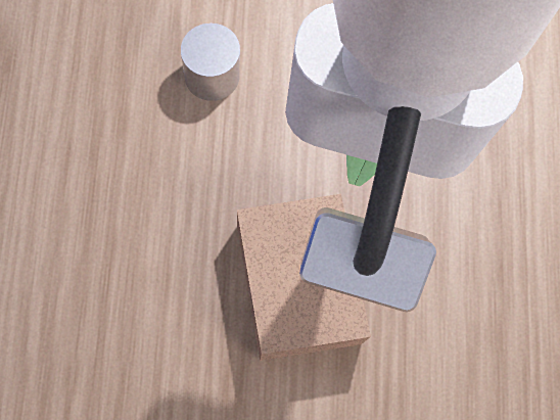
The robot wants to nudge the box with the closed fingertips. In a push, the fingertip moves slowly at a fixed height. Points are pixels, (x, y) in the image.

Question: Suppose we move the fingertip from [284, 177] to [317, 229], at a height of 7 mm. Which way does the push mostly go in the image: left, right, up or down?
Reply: down

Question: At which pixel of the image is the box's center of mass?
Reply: [300, 278]

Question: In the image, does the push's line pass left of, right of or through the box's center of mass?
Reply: Right of it

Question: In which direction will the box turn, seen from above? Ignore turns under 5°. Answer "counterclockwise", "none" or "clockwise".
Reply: clockwise
